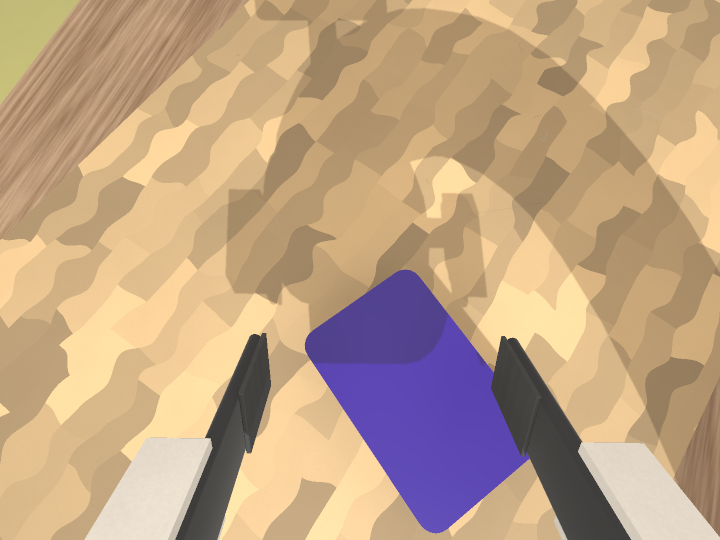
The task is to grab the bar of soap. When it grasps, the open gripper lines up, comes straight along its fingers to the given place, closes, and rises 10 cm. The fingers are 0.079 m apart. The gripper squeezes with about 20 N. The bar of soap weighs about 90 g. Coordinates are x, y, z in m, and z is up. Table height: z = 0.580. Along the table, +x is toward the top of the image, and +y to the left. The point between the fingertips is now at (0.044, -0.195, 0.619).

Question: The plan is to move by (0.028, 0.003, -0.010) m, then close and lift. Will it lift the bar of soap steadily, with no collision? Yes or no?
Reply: No

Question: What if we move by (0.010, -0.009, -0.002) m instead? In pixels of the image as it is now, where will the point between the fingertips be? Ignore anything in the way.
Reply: (408, 333)

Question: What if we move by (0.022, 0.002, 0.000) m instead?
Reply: (376, 298)

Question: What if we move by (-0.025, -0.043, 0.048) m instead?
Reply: (599, 473)

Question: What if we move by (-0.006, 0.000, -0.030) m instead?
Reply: (377, 379)

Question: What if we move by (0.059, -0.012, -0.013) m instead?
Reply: (406, 218)

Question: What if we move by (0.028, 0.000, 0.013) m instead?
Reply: (384, 272)

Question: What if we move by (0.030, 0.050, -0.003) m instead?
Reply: (245, 279)
